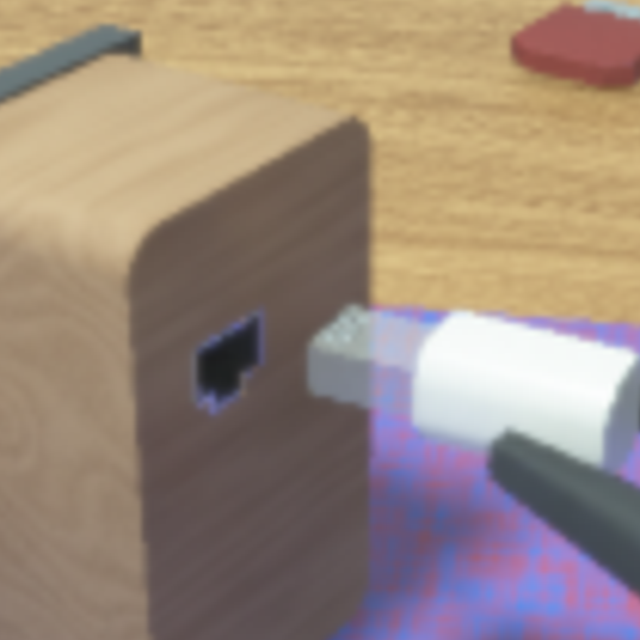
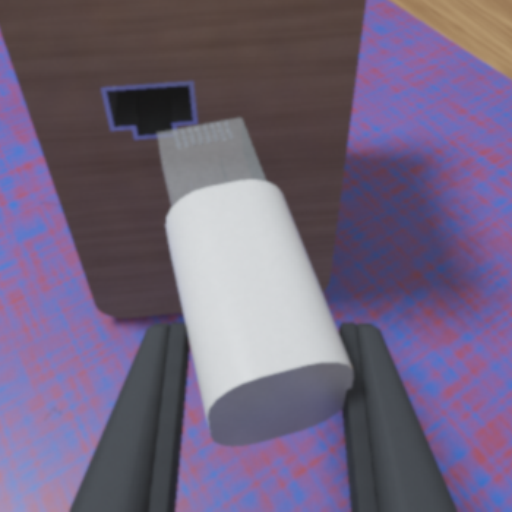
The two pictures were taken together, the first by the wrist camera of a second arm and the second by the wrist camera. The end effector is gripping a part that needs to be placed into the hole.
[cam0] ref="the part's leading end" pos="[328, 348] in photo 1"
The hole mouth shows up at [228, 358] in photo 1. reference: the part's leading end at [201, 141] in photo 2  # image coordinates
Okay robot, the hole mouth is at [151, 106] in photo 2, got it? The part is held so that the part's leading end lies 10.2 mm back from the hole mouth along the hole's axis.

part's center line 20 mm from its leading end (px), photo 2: [235, 254]
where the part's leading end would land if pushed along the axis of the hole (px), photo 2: [198, 95]
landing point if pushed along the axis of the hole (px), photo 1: [263, 325]

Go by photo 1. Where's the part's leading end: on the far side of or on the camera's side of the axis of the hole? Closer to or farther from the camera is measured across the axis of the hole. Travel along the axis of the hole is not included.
far side

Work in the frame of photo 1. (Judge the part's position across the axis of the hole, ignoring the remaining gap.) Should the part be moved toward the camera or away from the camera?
toward the camera

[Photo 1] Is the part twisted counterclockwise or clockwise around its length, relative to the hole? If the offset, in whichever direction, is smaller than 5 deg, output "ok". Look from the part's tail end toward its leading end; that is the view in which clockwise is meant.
ok

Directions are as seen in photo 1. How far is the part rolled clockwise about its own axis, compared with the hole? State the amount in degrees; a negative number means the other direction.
0.0
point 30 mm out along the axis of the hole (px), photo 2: [148, 270]

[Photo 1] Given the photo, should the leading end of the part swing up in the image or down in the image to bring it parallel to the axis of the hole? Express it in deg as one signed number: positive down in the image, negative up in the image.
-5.3

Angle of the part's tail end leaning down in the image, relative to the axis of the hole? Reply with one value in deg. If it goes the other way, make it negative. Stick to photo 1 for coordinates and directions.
-5.3

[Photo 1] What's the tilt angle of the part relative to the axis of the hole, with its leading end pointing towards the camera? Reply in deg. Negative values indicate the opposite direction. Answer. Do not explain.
7.2

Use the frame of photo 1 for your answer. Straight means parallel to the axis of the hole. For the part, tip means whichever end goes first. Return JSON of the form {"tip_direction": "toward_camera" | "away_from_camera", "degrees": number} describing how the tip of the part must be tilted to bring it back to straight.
{"tip_direction": "away_from_camera", "degrees": 7.2}
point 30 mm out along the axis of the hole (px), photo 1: [429, 431]
